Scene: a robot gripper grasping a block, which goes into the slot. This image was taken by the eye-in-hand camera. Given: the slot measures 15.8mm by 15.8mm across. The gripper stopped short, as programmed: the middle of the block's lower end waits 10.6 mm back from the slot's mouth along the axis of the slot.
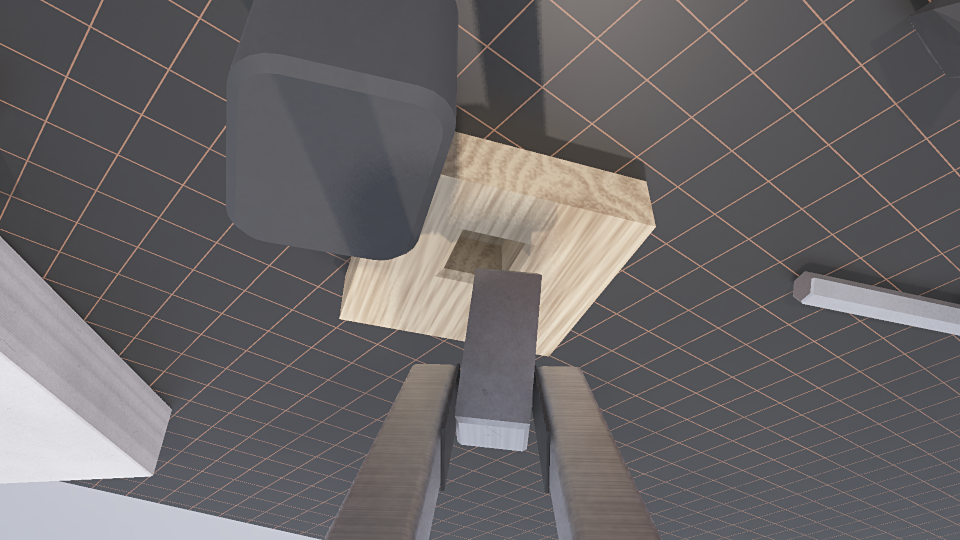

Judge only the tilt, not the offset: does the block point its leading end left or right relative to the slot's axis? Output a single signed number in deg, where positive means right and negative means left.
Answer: +7
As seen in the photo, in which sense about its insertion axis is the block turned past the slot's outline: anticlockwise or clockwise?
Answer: anticlockwise
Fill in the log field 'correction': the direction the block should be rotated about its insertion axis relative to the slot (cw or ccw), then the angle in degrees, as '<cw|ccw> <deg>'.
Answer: cw 20
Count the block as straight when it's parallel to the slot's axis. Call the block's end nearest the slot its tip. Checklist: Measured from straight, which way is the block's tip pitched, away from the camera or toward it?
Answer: The tip is pitched 5° toward the camera.
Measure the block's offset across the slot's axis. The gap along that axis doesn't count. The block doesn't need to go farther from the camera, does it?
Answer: Yes, it does.
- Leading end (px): (508, 285)
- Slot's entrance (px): (483, 261)
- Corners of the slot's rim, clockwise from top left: (463, 234), (526, 248), (502, 285), (443, 273)
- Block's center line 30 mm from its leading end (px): (494, 408)
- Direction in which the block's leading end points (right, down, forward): [0.12, -0.84, 0.54]
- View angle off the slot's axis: 52 degrees
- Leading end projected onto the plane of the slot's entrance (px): (507, 250)
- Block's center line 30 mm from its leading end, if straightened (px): (512, 404)
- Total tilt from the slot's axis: 9 degrees
